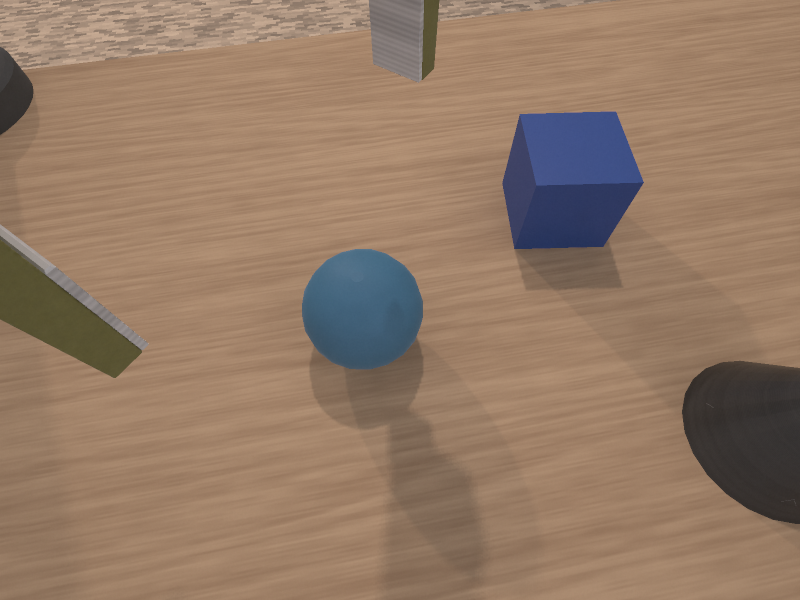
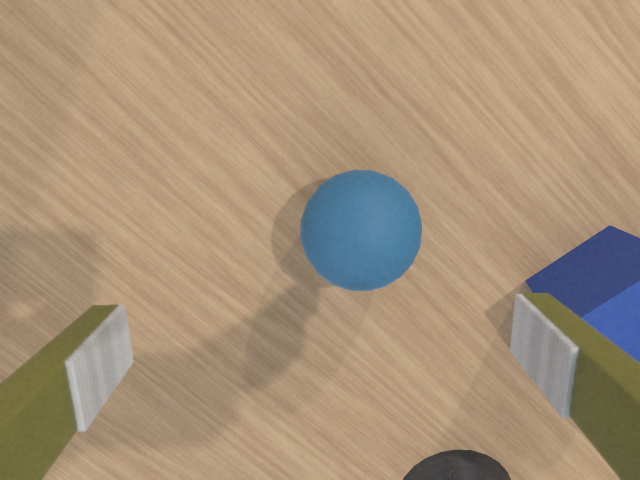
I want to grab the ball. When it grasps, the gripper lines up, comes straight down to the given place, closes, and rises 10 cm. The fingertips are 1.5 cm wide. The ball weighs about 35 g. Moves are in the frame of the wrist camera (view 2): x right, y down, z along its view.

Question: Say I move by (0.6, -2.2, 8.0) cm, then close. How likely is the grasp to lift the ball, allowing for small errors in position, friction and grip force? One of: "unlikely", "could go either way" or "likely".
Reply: likely

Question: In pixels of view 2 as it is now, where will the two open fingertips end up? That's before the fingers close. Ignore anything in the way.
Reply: (223, 239) and (447, 233)
